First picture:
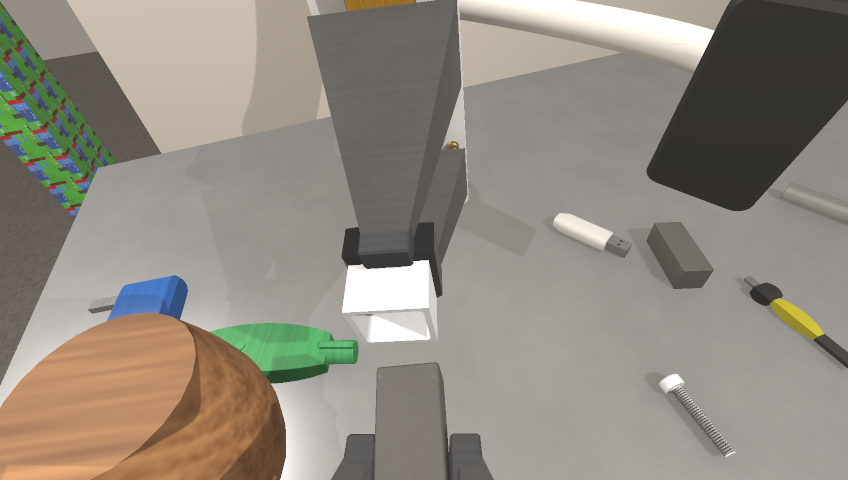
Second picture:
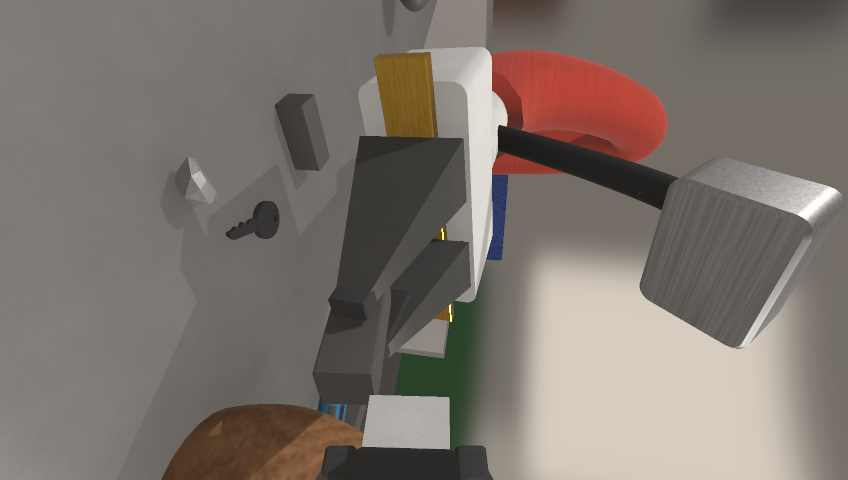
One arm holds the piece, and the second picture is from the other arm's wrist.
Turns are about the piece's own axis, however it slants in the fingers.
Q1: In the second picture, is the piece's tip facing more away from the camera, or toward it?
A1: Toward
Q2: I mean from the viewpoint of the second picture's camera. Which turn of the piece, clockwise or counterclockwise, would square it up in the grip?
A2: Counterclockwise
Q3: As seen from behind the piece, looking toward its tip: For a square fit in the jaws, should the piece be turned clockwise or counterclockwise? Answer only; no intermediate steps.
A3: Clockwise
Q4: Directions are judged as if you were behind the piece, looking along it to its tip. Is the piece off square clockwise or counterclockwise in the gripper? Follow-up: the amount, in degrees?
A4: 6 degrees counterclockwise
